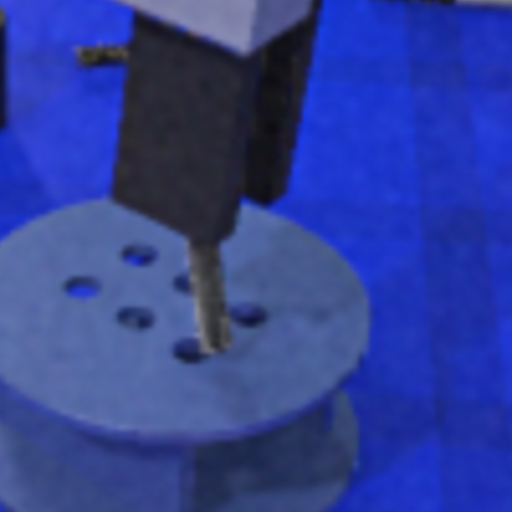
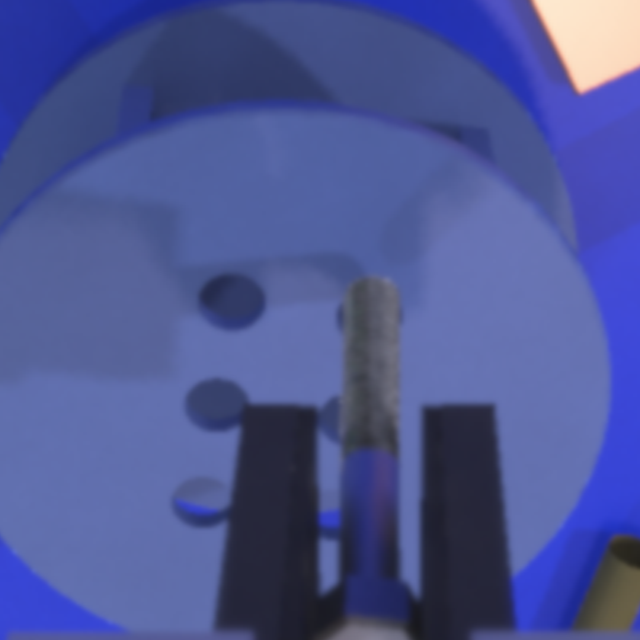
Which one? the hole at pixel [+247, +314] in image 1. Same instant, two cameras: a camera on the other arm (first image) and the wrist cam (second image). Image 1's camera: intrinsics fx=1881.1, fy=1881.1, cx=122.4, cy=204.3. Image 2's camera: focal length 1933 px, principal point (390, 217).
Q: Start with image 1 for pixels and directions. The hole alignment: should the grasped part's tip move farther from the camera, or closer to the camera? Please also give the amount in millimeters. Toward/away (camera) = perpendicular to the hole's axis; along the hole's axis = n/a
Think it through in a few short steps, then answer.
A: Image 1: tip at (216, 345), hole at (247, 314)
Image 2: tip at (372, 294), hole at (231, 302)
Let g be the gap along the axis, d the offset away from image 1's camera, and s the offset to the right in image 1
s ≈ -4.4 mm
In image 1 it looks -4.7 mm out along the axis: 0.81 g + 0.59 d + 0.01 s = -4.7
In image 2 it looks 12.3 mm across the axis (right is positive): -0.83 d - 0.56 s = 12.3
Solving: g = 2.9 mm, d = -11.9 mm
=> 11.9 mm farther
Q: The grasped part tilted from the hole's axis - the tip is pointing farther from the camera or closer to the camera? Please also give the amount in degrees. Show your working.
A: If it were straight, the grasped part would be seen about 53° from end-on
It's seen about 63° from end-on
Its back end leans 63 - 53 = 10° farther from the camera, so its tip points closer to the camera
=> 10 degrees closer
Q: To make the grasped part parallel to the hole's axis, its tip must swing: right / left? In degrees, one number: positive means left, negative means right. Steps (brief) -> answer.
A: Tip at (216, 345)
10 mm back along its center line: (207, 283)
If it were straight, that would be at (219, 289)
The difference has a component of 11.8 px left
At about 7.06 px/mm, that's 11.8 / 7.06 = 1.7 mm
Its back end leans asin(1.7 / 10) = 10° that way, so its tip points right
=> 10
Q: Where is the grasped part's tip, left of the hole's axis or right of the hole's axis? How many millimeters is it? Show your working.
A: Tip at (216, 345), hole at (247, 314)
Gap along the axis ≈ 2.8 mm
Pushed straight in, it lands at (215, 361)
Its miss has a component of 29.7 px left
Scale that way ≈ 6.79 px/mm
Offset = 29.7 / 6.79 = 4.4 mm
=> 4.4 mm left
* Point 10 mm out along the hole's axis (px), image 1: (251, 259)
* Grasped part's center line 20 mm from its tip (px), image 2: (370, 468)
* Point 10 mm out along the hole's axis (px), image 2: (229, 364)
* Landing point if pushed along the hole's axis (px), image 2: (370, 277)
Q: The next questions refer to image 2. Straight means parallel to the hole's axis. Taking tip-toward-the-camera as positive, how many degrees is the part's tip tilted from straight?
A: 13 degrees
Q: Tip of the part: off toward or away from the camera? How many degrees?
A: Toward, 13°
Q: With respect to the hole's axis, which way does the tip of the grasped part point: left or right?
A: Right
